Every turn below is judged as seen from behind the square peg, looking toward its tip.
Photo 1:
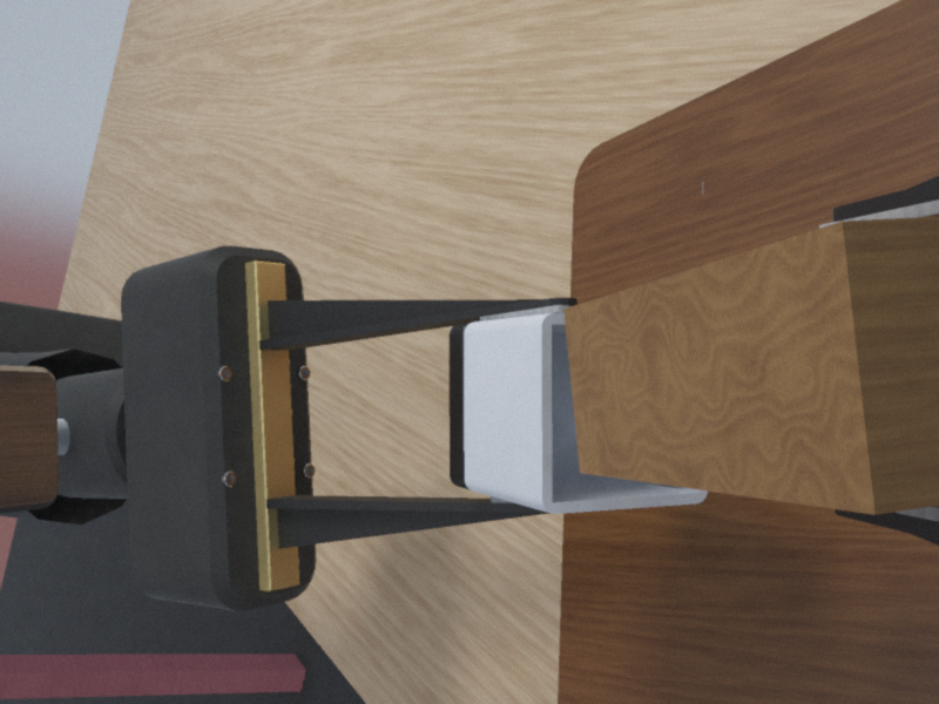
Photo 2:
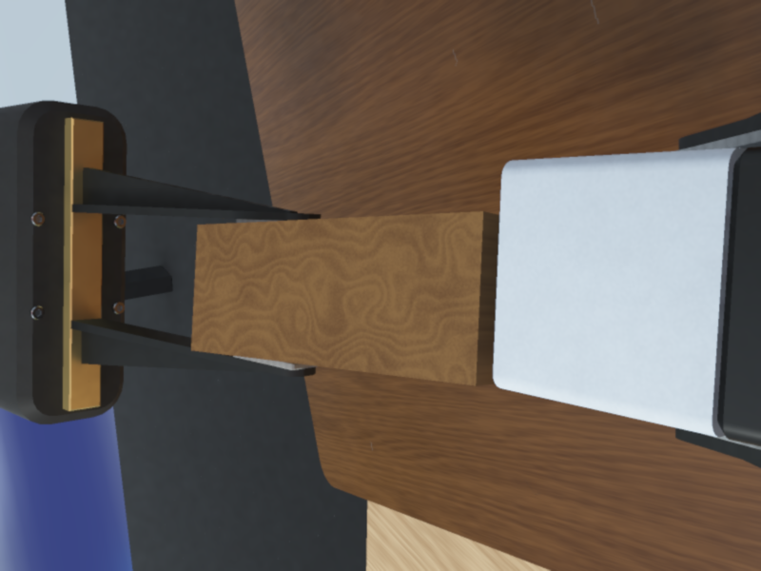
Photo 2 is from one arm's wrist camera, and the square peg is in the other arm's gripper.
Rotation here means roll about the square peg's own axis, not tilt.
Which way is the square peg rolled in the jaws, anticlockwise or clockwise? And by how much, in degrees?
5° anticlockwise
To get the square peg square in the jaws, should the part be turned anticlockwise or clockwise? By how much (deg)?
5° clockwise
